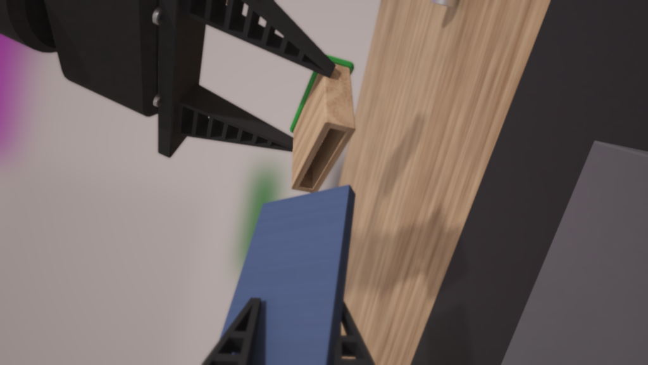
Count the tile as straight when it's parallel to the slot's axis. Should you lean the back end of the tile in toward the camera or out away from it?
away
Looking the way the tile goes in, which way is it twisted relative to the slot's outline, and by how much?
Clockwise, 43°
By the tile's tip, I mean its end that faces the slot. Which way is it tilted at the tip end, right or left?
right
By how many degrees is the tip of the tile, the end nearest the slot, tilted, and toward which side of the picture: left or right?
10° to the right
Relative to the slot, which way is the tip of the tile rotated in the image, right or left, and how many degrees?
Right, 10 degrees
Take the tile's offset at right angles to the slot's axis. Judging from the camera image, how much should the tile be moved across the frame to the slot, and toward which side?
4.2 mm toward the right
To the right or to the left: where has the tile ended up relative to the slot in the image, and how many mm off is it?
To the left, 4.2 mm
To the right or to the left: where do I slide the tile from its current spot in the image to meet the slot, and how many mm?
To the right, 4.2 mm
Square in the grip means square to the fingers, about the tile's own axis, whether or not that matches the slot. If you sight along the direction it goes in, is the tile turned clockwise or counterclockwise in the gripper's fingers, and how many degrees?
Counterclockwise, 28 degrees
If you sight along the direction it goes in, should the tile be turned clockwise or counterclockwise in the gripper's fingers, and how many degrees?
Clockwise, 28 degrees
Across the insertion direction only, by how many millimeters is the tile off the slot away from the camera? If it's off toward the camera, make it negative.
+3.7 mm
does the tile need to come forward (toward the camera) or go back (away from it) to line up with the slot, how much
forward, 3.7 mm
